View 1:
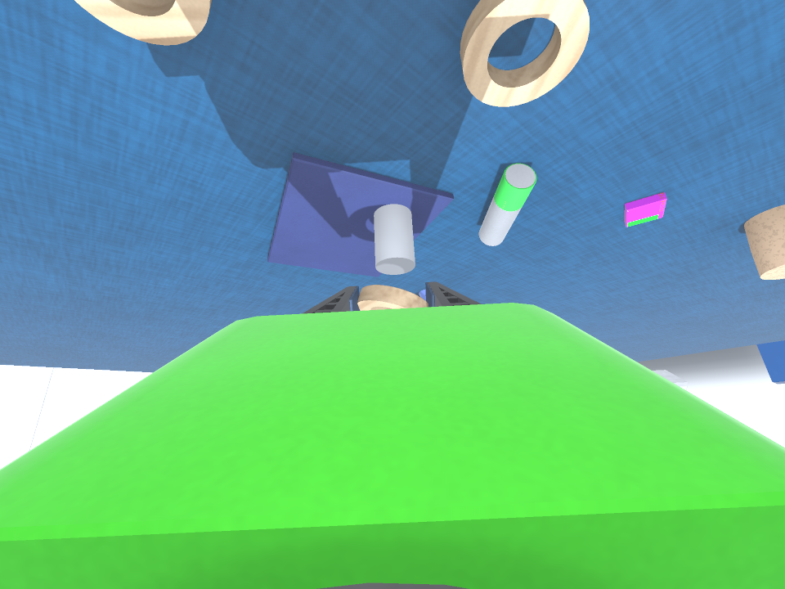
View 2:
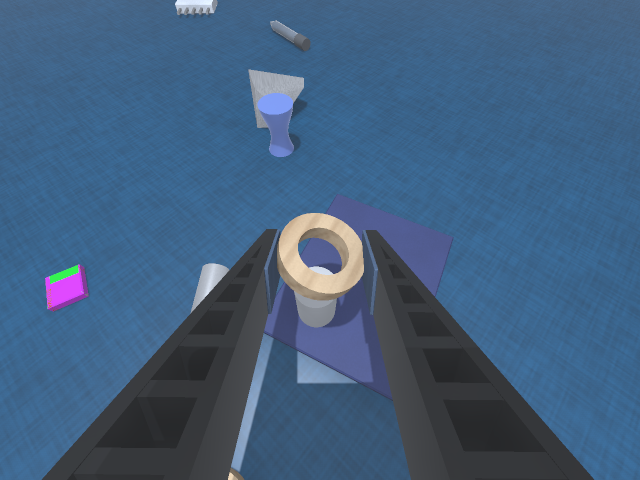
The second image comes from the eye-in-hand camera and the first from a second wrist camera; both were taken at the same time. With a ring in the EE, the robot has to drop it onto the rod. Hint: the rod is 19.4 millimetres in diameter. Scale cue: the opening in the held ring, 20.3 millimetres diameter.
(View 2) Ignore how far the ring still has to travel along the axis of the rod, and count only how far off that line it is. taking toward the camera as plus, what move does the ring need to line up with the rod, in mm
+5.1 mm

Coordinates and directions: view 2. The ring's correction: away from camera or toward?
Toward the camera.

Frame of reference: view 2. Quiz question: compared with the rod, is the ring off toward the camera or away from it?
Away from it

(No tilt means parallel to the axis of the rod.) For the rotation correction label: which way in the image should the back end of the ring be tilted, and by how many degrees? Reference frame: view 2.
Left, 17.1°

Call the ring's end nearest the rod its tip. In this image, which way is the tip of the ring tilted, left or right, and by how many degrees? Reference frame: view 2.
Left, 17.1 degrees

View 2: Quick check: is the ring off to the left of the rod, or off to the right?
It's off to the right.

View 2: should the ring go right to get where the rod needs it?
no

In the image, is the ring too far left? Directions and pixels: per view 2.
No
